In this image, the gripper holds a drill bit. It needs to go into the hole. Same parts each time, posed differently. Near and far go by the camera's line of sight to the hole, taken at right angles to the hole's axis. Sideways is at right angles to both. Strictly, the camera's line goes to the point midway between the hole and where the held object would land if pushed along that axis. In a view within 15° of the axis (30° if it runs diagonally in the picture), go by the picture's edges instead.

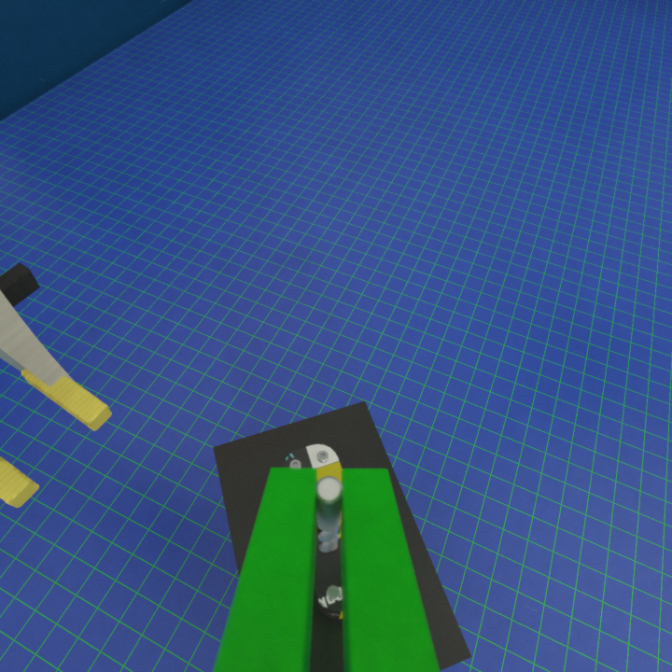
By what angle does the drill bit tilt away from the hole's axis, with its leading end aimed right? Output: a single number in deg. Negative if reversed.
0

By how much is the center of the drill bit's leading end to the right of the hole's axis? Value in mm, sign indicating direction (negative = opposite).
-0.1

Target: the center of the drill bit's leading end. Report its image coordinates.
(328, 546)

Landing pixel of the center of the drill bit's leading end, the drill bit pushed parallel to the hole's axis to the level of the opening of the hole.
(328, 547)

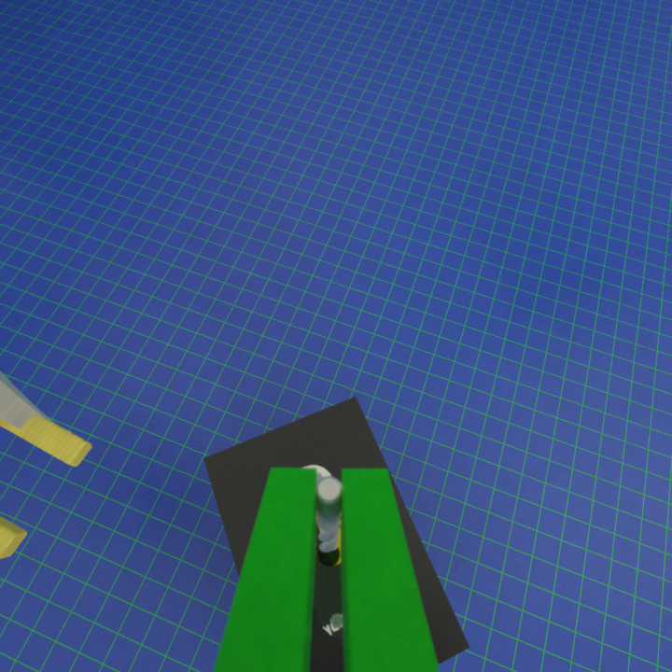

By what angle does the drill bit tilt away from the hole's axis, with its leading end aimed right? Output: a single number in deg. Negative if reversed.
0

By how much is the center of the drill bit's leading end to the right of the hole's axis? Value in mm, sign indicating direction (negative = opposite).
0.0

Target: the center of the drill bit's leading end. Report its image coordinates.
(328, 546)

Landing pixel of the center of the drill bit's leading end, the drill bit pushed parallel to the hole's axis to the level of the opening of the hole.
(328, 546)

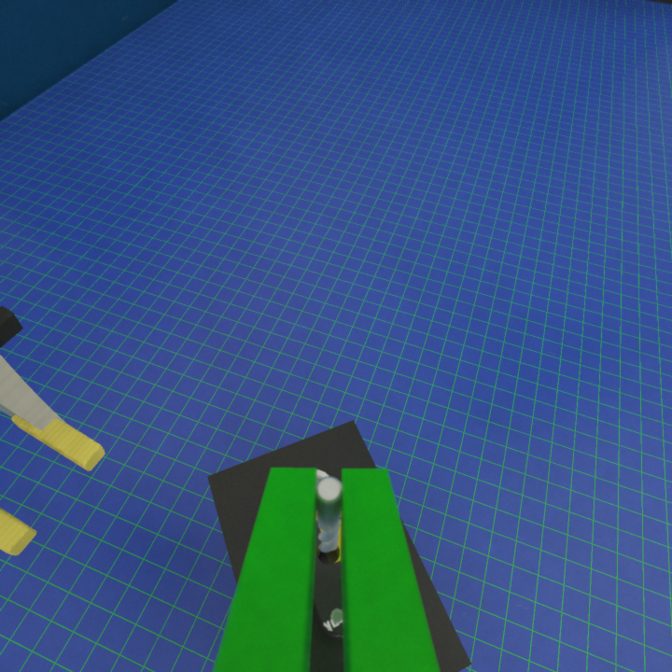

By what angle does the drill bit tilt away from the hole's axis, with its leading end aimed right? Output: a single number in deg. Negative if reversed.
0

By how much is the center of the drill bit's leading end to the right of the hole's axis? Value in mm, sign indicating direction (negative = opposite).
-0.2

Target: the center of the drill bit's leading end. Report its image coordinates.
(328, 546)

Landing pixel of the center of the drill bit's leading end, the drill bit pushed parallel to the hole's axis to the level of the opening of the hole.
(327, 553)

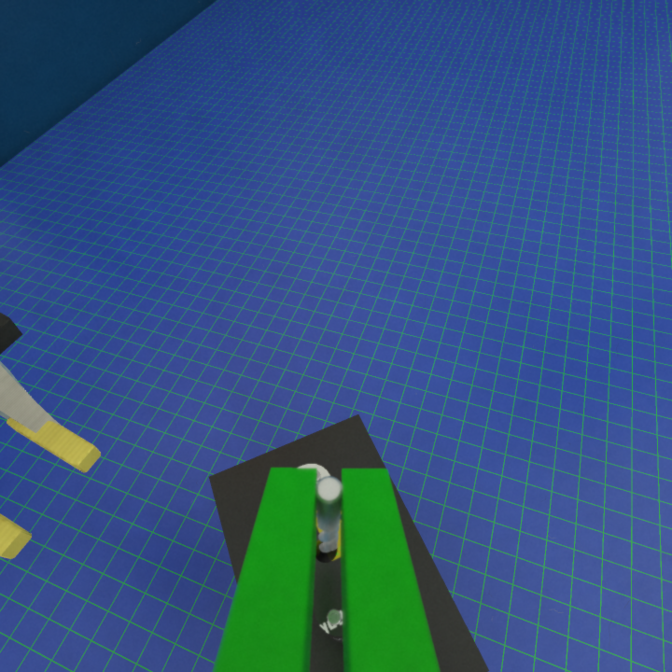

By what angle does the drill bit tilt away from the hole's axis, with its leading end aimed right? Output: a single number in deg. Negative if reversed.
-5

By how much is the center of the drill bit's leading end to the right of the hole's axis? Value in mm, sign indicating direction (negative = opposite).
0.9

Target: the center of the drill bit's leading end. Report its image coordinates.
(328, 546)

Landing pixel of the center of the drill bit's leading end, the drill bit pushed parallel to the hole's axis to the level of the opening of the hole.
(328, 547)

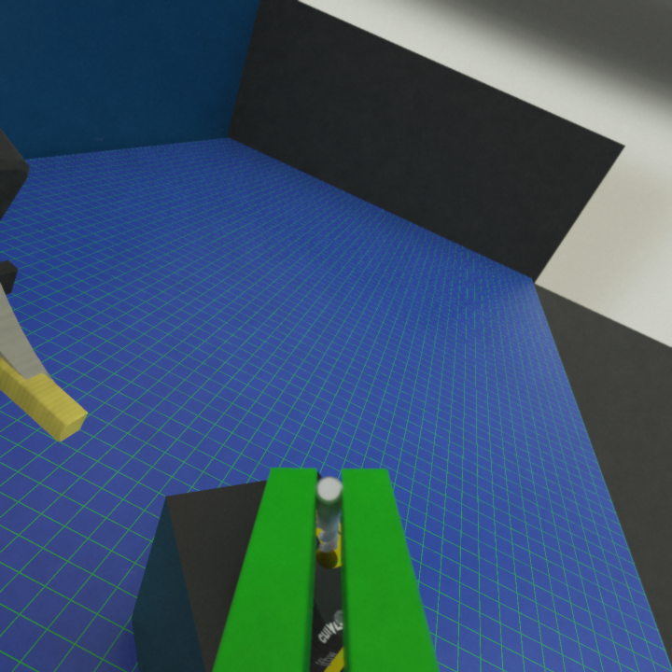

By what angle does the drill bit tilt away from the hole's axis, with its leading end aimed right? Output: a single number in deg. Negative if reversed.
6

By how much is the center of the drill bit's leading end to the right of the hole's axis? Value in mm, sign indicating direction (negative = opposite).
-1.3

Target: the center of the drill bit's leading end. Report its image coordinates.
(328, 546)

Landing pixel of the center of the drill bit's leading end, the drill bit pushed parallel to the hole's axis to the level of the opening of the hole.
(324, 552)

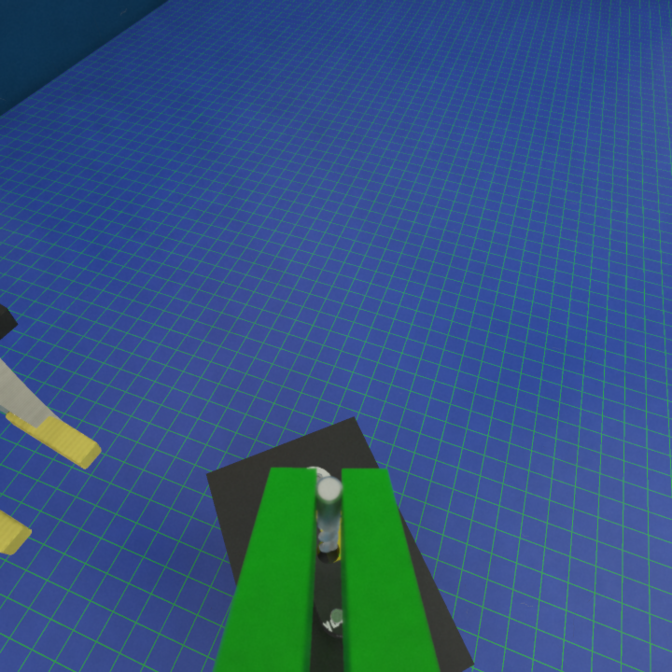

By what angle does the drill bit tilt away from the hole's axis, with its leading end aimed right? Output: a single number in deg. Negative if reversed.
0

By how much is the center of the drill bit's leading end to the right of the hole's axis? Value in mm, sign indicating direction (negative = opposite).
0.0

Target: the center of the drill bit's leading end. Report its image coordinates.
(328, 546)

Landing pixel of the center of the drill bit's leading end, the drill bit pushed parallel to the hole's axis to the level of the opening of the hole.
(328, 551)

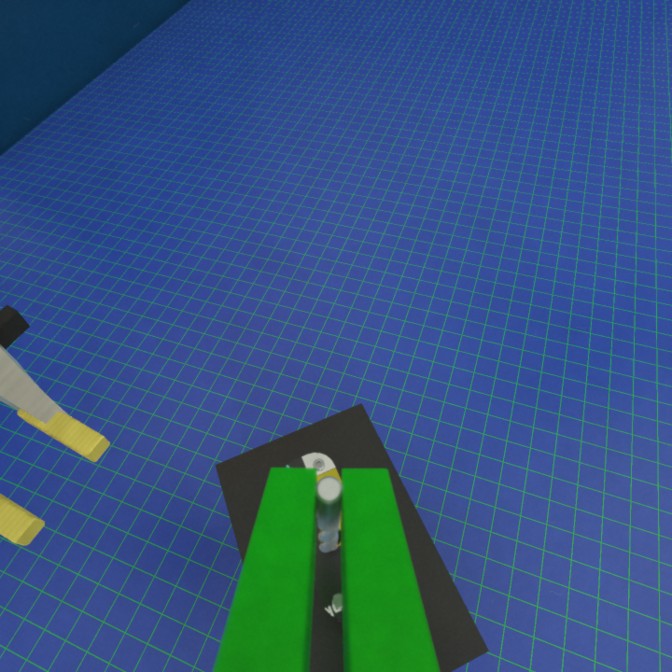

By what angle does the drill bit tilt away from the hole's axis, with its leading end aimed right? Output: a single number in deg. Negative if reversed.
-5

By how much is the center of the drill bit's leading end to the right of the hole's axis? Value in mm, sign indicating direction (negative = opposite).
-0.3

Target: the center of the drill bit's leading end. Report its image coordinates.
(328, 546)

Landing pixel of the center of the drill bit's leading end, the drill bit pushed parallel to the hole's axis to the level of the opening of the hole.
(329, 548)

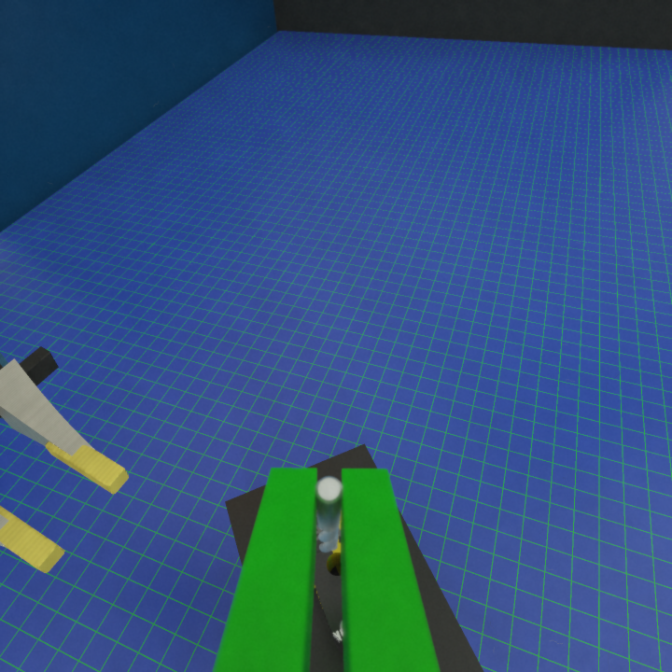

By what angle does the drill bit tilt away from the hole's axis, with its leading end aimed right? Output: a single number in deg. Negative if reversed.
-3

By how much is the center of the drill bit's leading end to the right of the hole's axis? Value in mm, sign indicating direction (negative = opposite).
-1.8

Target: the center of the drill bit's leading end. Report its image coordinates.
(328, 546)

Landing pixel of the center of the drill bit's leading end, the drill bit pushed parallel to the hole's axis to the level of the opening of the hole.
(331, 564)
